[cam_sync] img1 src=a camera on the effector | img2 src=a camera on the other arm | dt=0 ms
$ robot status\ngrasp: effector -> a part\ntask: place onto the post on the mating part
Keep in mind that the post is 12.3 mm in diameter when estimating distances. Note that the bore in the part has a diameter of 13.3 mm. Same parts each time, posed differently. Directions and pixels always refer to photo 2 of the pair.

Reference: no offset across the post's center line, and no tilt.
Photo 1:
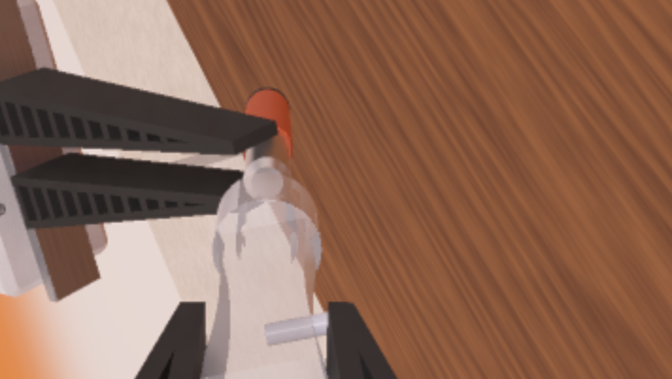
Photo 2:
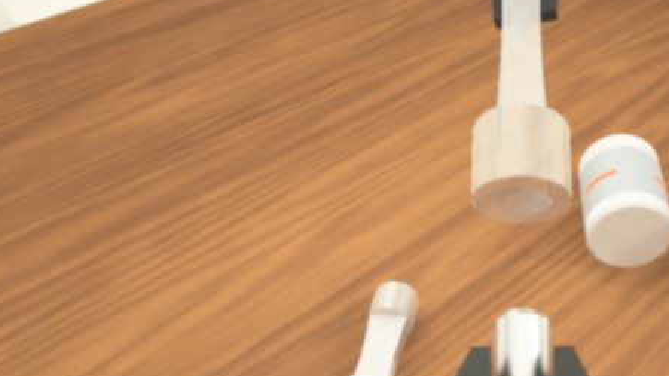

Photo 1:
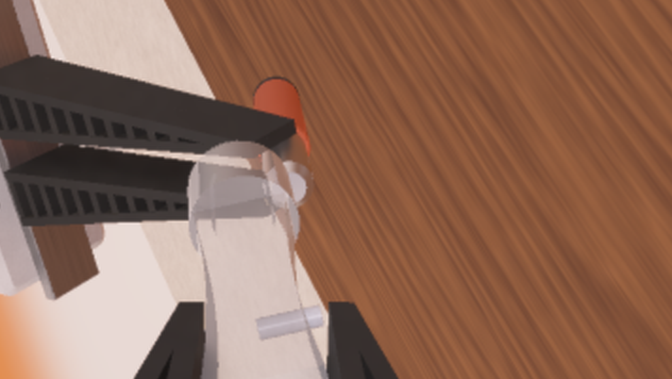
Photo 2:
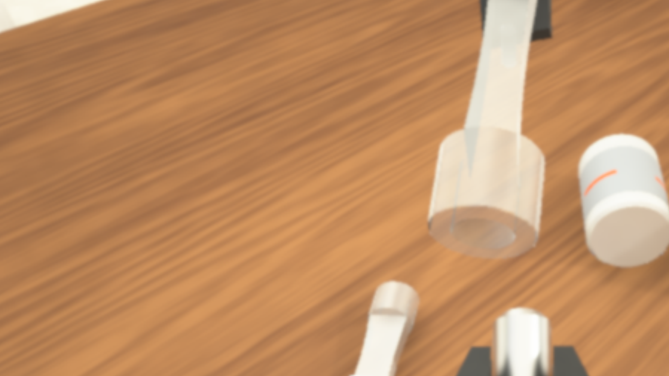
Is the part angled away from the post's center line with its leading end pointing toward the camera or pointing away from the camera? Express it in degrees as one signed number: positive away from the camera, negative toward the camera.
-2
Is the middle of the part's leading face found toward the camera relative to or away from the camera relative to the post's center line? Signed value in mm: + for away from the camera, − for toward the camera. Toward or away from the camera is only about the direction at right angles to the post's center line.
-10.3

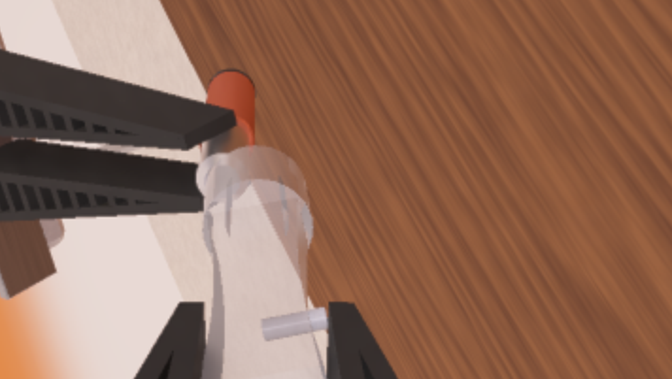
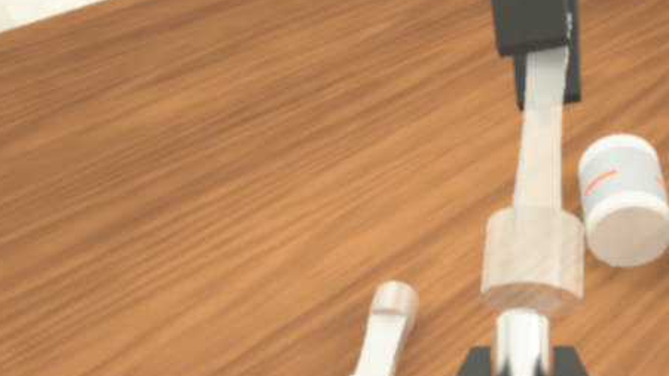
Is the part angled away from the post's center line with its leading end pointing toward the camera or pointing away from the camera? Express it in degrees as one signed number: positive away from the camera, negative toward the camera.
-1
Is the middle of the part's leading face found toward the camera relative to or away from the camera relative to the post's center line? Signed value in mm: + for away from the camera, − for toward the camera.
7.4
